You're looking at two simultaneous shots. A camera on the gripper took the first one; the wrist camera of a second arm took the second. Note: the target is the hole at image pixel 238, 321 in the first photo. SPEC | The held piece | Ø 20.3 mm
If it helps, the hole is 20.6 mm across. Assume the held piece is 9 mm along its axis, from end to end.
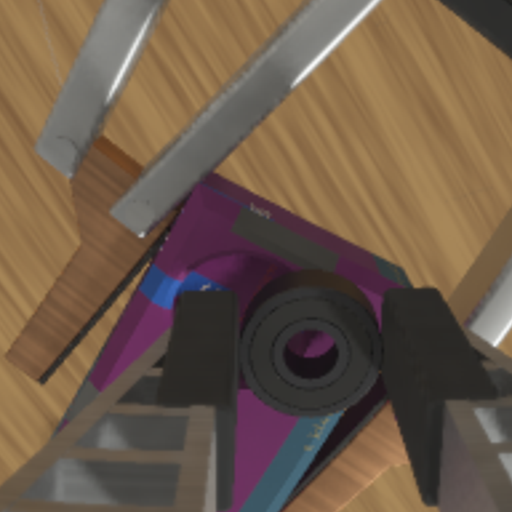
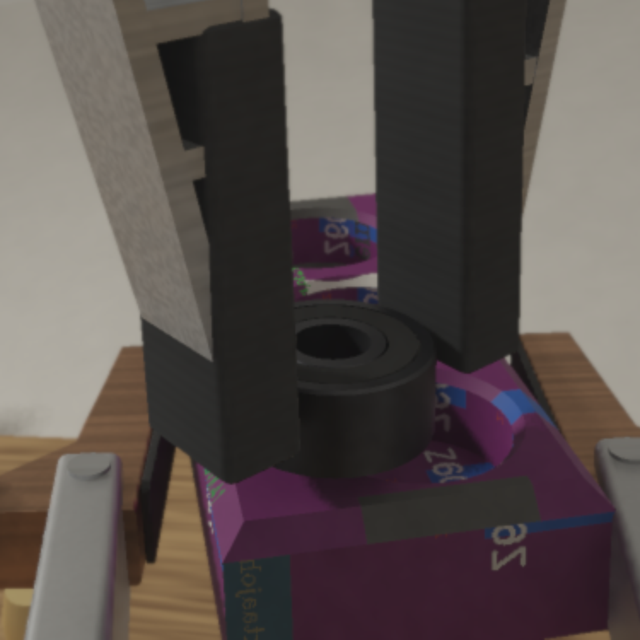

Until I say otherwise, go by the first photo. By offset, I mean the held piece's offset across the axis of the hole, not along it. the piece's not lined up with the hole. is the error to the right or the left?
to the right
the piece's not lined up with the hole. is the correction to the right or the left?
to the left
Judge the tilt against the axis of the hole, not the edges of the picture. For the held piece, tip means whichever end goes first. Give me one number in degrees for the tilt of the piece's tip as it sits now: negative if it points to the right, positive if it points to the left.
-2°
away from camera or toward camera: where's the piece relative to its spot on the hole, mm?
away from camera, 1.3 mm
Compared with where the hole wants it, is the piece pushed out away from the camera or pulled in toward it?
Pushed out
